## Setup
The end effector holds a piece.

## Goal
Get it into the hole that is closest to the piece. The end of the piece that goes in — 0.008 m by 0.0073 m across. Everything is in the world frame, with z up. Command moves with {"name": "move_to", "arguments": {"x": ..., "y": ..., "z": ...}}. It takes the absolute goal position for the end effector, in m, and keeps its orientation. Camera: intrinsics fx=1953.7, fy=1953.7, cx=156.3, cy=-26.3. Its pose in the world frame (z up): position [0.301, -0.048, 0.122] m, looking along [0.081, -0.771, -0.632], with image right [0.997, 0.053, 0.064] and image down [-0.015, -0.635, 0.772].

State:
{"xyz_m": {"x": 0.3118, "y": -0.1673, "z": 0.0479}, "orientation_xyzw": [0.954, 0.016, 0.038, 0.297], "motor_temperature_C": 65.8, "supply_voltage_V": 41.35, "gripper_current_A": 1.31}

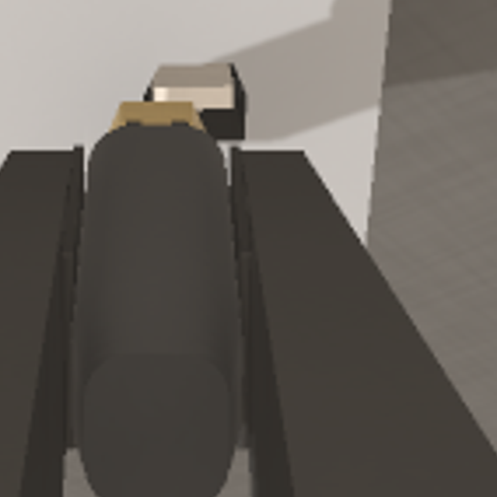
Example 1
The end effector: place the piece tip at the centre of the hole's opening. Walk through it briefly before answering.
Now at {"x": 0.3118, "y": -0.1673, "z": 0.0479}
Move by {"x": 0.0032, "y": 0.0006, "z": -0.0033}
x: 0.3118 + 0.0032 = 0.3150
y: -0.1673 + 0.0006 = -0.1667
z: 0.0479 - 0.0033 = 0.0446
So: {"name": "move_to", "arguments": {"x": 0.3150, "y": -0.1667, "z": 0.0446}}
